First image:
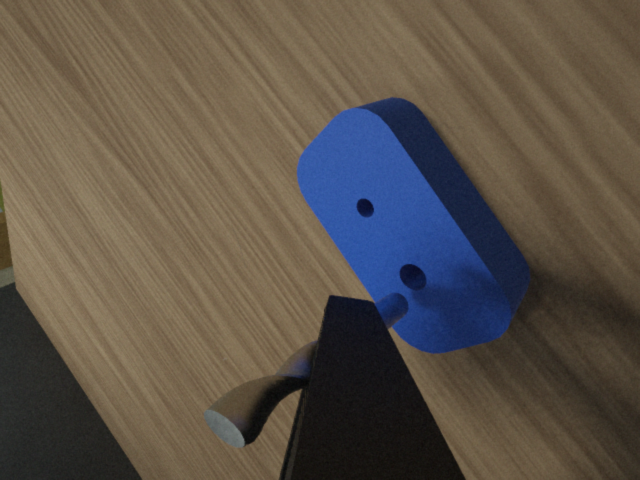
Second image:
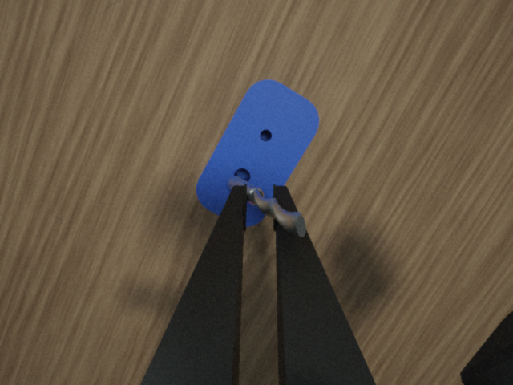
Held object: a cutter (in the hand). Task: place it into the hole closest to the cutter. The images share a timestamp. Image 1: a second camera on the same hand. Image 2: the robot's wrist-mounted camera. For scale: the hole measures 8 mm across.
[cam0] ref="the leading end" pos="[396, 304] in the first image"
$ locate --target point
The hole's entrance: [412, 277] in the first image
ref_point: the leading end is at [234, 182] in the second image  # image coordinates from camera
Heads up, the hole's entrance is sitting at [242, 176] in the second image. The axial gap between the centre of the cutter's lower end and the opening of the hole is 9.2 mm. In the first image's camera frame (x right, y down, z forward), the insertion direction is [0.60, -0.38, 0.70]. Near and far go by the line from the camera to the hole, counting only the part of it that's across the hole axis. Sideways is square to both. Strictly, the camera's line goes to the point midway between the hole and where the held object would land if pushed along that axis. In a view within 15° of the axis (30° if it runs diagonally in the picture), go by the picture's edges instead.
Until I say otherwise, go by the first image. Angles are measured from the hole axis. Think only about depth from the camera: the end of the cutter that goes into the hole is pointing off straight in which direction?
Away from the camera
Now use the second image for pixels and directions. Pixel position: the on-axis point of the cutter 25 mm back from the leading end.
[253, 195]
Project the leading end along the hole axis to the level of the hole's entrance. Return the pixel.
[235, 178]
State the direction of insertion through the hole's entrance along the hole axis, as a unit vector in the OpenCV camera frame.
[-0.01, -0.21, 0.98]
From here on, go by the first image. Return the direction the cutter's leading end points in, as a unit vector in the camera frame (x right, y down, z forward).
[0.48, -0.07, 0.87]
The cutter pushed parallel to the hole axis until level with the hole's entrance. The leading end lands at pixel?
[412, 287]
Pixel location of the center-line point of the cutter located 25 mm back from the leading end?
[356, 333]
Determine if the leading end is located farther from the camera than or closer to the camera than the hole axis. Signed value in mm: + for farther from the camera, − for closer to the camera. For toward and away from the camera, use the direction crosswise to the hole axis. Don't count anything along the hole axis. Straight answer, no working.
2.7
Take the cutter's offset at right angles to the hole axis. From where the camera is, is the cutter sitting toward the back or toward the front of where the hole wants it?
back
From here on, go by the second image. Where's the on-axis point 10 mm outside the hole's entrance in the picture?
[240, 180]
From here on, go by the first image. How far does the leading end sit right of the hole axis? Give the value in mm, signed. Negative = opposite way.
1.9
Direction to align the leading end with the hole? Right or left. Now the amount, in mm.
1.9 mm left
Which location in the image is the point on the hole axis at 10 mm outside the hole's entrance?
[394, 295]
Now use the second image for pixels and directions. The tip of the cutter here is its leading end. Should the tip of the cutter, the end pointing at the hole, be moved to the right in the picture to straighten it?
Yes
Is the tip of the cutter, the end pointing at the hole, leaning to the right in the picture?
No
